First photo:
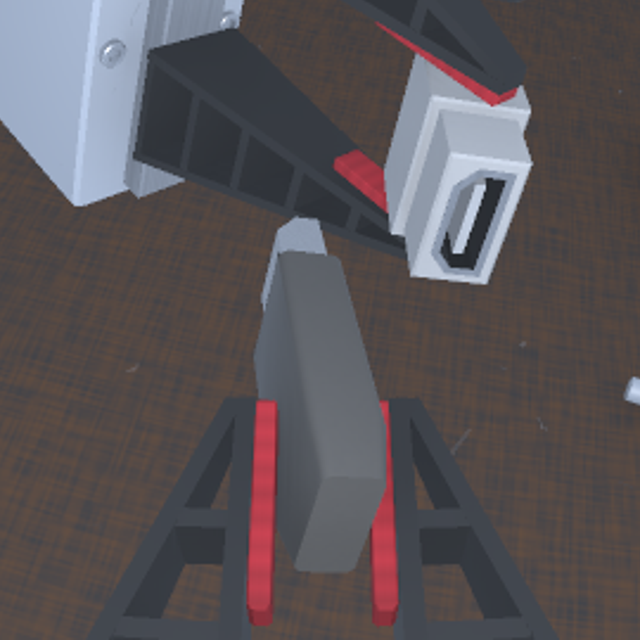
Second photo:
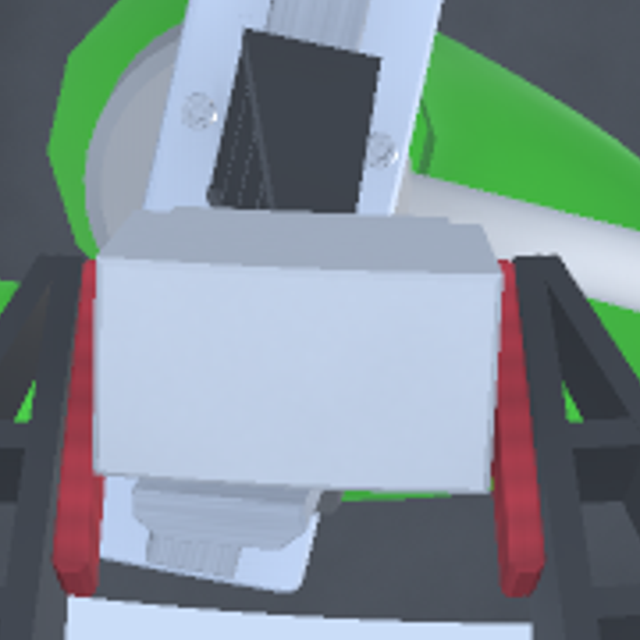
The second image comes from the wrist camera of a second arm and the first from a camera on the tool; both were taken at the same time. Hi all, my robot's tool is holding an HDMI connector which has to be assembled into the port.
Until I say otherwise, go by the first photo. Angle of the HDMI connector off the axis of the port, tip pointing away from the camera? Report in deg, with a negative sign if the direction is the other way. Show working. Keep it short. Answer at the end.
Tip at [287, 265]
30 mm back along its center line: [320, 436]
If it were straight, that would be at [285, 463]
The difference has a component of 21.5 px towards the camera
At about 6.22 px/mm, that's 21.5 / 6.22 = 3.5 mm
Its rear end leans asin(3.5 / 30) = 7° that way, so its tip points away from the camera
Answer: 7
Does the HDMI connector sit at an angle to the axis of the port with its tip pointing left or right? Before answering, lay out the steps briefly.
Tip at [287, 265]
30 mm back along its center line: [320, 436]
If it were straight, that would be at [285, 463]
The difference has a component of 40.1 px right
At about 10.25 px/mm, that's 40.1 / 10.25 = 3.9 mm
Its rear end leans asin(3.9 / 30) = 7° that way, so its tip points left
Answer: left
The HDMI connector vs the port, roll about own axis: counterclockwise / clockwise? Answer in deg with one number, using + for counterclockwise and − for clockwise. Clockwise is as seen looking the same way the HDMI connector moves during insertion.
-3
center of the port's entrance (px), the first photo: [469, 224]
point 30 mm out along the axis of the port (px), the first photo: [509, 408]
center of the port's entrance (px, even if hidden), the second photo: [308, 280]
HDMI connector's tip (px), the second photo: [217, 522]
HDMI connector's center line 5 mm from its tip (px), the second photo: [232, 495]
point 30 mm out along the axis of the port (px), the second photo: [319, 205]
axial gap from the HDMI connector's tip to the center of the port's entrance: 4.4 mm
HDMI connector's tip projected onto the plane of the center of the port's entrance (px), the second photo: [212, 543]
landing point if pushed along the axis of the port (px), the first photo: [287, 241]
